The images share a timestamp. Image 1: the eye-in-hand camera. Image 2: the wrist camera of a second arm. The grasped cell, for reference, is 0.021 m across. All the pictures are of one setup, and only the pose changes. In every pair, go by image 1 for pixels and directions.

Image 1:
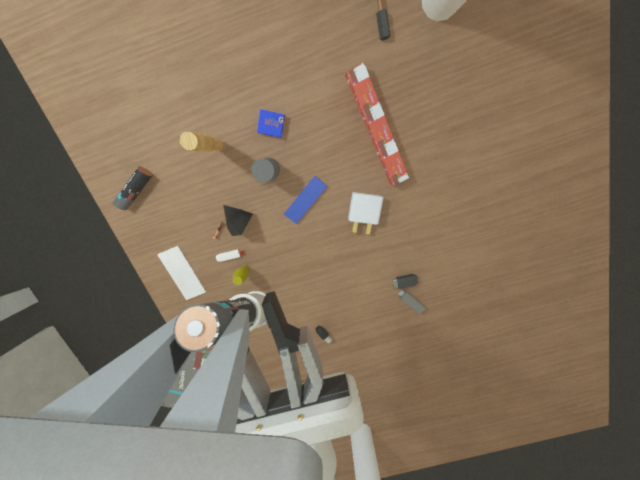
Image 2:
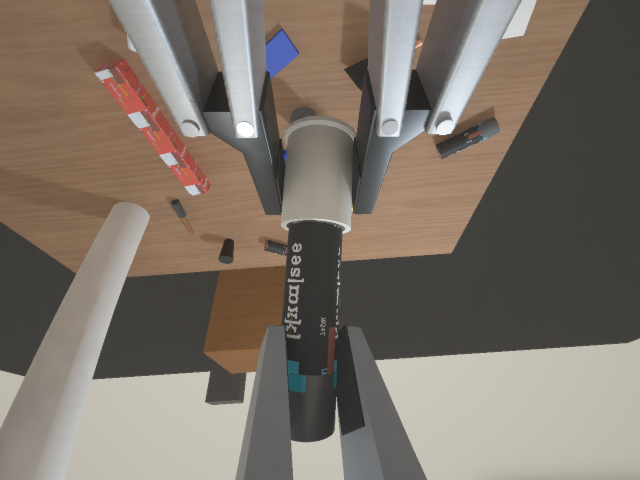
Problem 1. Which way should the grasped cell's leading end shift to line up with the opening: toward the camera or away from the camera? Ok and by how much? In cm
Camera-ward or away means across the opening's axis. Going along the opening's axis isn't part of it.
0.00 cm
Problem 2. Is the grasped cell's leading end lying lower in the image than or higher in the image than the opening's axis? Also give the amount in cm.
0.00 cm
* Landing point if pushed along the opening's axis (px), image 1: (242, 313)

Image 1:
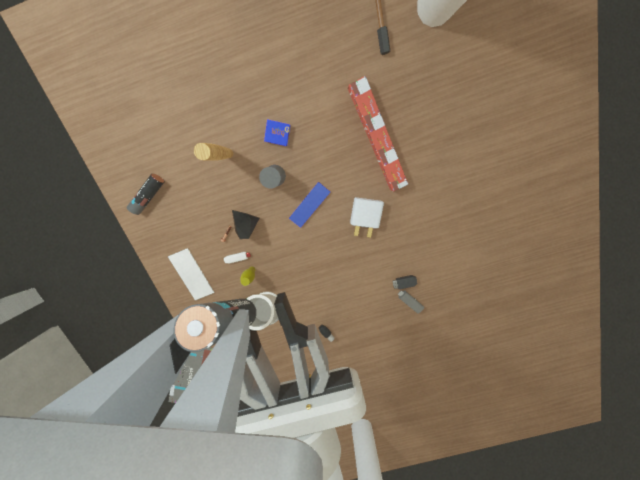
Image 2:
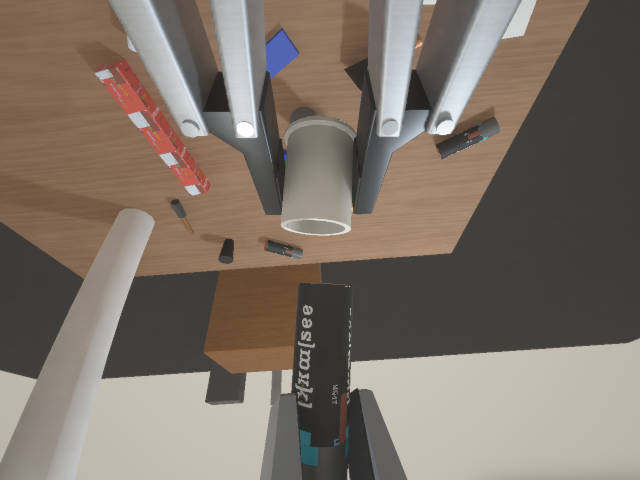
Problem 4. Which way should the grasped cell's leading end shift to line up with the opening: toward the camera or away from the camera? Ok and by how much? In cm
Toward, 0.48 cm
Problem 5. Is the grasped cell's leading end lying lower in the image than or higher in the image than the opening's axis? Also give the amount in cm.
Higher, 0.28 cm
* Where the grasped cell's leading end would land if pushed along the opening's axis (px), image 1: (250, 310)
